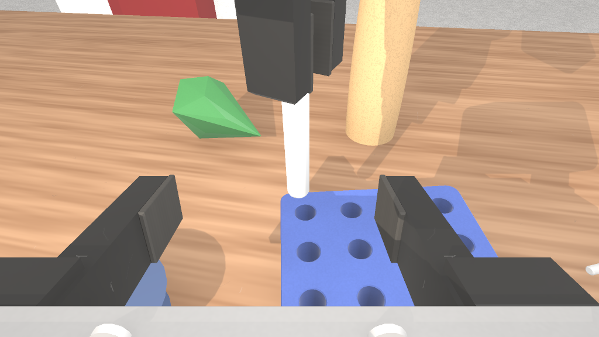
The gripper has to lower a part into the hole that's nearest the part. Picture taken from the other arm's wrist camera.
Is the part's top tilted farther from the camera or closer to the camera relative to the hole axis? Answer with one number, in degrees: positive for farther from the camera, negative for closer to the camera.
0
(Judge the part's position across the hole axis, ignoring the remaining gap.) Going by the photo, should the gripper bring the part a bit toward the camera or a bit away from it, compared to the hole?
A bit away from the camera, 4 mm.
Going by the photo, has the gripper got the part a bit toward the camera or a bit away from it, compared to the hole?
A bit toward the camera, 4 mm.
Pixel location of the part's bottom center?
[298, 191]
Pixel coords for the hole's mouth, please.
[305, 211]
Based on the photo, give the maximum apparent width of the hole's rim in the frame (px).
21
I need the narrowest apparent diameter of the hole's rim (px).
16
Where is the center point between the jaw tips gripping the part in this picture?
[298, 79]
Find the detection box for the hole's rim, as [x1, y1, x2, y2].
[294, 204, 315, 220]
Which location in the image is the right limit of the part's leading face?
[308, 190]
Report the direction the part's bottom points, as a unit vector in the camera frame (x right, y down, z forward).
[0.02, 0.75, 0.66]
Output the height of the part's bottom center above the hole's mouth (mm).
16
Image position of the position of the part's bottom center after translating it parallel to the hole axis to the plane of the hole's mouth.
[299, 218]
